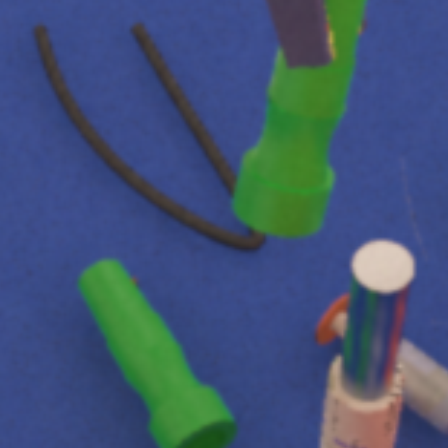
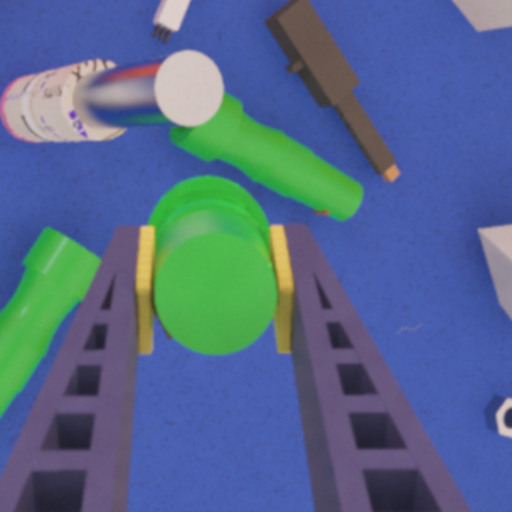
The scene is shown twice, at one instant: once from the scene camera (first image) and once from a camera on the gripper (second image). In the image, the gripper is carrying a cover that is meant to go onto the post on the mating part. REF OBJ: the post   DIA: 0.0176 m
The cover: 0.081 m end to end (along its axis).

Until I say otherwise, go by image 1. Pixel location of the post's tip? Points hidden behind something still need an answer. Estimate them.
(383, 266)
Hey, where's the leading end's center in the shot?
(277, 213)
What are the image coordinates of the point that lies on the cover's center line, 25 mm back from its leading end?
(295, 139)
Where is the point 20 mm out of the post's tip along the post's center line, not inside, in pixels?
(389, 226)
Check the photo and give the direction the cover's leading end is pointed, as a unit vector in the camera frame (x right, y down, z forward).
[-0.18, 0.82, 0.54]
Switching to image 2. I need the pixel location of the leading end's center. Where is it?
(206, 234)
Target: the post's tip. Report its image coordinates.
(189, 88)
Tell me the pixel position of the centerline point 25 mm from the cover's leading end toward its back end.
(208, 247)
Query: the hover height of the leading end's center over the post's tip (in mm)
7
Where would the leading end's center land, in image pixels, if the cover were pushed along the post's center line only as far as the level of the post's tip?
(194, 232)
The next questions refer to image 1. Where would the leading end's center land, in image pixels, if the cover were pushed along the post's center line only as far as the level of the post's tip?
(276, 226)
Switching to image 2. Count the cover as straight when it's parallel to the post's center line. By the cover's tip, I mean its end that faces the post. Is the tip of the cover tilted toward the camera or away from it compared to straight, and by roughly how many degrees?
Away from the camera, 25°
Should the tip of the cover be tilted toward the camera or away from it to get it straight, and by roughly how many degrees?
Toward the camera, 25°
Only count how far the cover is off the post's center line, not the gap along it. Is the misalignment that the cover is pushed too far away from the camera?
Yes
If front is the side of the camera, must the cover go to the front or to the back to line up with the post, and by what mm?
To the front, 3 mm.
